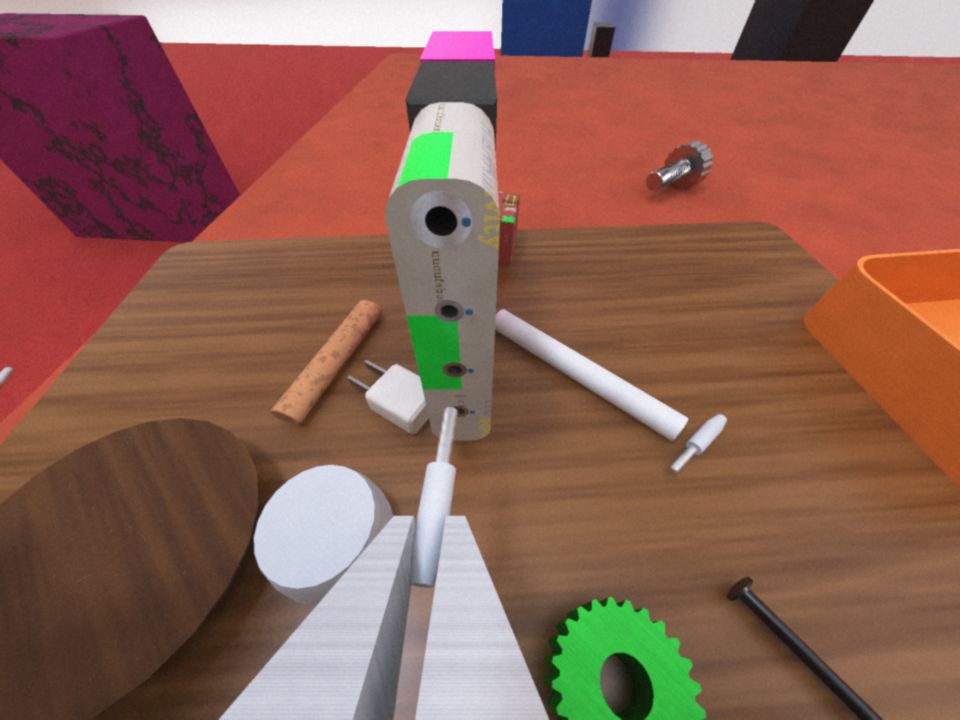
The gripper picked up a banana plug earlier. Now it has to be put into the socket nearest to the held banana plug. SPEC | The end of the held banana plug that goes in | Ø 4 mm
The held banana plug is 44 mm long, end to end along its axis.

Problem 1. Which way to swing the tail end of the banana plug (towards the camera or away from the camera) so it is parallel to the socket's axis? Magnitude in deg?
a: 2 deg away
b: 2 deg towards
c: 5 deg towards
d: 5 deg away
a

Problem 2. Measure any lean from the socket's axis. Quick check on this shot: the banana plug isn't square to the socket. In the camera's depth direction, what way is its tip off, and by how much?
Away from the camera, 2°

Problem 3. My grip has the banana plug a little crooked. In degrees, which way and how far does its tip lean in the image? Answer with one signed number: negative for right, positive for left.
-5°

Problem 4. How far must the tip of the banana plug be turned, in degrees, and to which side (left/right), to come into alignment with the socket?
5 degrees, left

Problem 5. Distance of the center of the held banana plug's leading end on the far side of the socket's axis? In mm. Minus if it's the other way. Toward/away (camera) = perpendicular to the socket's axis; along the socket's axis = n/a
+1.7

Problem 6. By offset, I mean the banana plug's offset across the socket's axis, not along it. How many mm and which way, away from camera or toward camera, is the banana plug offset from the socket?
1.7 mm away from the camera.

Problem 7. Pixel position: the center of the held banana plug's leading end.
(451, 409)

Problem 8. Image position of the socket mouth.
(454, 370)

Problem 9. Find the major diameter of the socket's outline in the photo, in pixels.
15

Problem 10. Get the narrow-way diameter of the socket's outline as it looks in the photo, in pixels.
9

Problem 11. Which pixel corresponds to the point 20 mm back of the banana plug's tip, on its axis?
(440, 475)

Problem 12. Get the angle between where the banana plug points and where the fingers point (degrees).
24

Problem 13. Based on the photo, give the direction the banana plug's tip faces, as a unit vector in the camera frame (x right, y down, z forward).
[0.09, -0.75, 0.66]

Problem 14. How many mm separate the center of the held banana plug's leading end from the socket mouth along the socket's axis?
13.3 mm

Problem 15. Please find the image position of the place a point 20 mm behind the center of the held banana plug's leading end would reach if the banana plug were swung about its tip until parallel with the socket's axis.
(447, 477)

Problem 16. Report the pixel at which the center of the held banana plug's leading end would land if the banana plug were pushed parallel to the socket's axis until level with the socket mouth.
(453, 373)
